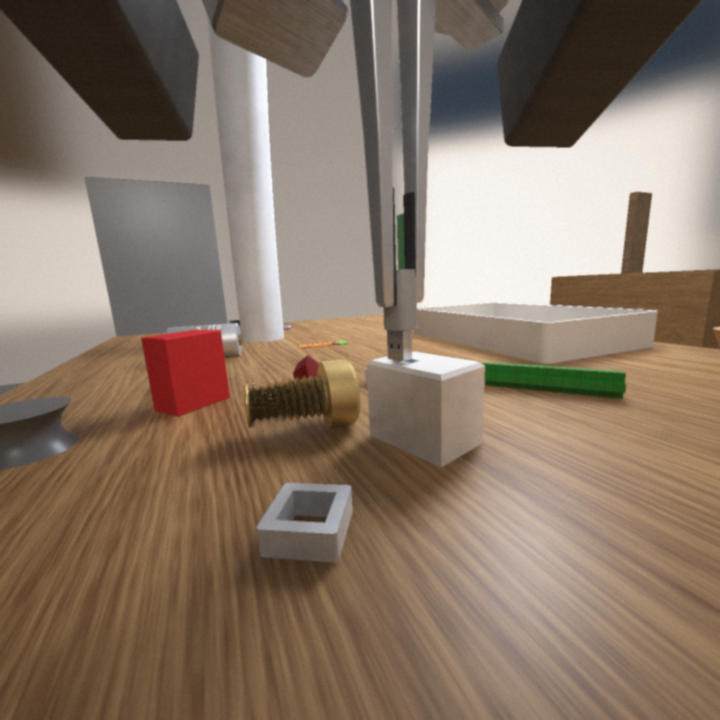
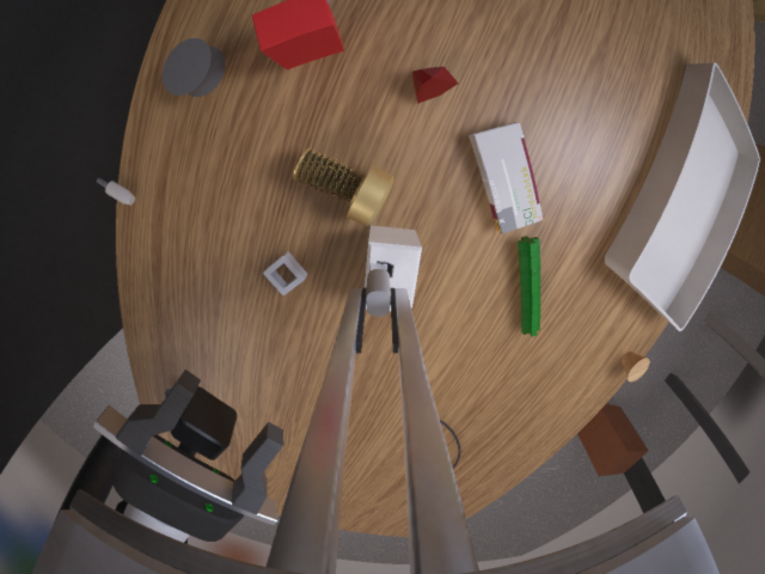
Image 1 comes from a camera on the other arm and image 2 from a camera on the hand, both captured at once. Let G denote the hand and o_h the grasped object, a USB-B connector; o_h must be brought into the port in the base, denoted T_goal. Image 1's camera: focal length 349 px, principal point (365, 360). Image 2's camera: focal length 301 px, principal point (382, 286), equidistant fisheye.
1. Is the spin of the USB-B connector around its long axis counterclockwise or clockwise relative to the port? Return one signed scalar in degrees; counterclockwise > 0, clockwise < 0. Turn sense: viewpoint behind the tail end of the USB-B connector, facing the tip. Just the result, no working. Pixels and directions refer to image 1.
6
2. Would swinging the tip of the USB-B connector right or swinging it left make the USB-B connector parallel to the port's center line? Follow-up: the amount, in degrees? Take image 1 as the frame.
0°
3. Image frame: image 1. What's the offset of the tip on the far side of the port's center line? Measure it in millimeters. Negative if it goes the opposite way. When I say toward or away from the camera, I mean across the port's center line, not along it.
-2.3
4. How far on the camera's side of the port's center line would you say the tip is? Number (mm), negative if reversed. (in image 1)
2.3
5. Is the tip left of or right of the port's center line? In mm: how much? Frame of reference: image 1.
2.1 mm left
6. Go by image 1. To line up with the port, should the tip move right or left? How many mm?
2.1 mm right
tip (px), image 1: (401, 359)
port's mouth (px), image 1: (406, 360)
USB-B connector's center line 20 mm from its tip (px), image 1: (399, 308)
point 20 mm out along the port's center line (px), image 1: (405, 311)
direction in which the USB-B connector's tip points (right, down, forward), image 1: [0.05, 0.98, 0.21]
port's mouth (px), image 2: (384, 270)
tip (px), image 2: (378, 271)
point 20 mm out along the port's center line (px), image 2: (385, 288)
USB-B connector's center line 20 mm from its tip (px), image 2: (378, 288)
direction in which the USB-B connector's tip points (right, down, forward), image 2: [-0.01, -0.43, 0.90]
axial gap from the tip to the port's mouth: 1.3 mm
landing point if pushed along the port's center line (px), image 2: (378, 270)
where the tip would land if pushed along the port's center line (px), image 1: (401, 362)
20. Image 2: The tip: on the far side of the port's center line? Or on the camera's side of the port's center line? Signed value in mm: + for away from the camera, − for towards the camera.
-0.2
